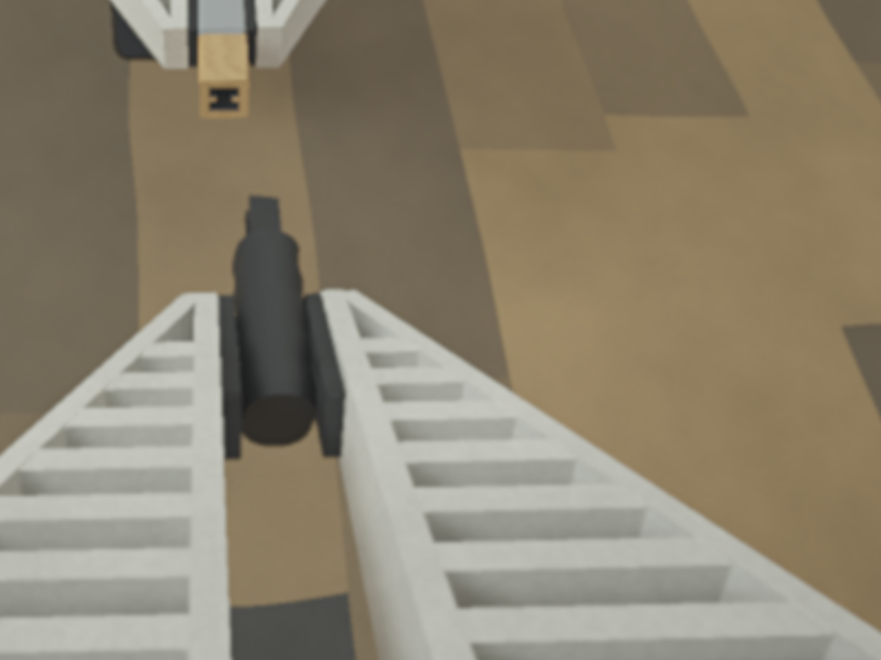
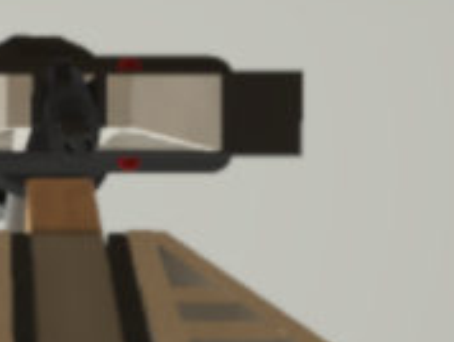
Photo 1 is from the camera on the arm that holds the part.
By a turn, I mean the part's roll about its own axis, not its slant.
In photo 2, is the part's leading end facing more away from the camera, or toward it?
Toward
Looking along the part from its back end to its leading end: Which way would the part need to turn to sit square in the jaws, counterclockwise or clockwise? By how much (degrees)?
9.1° counterclockwise
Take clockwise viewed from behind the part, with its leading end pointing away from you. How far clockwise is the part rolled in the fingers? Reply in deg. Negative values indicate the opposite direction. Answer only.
9.1
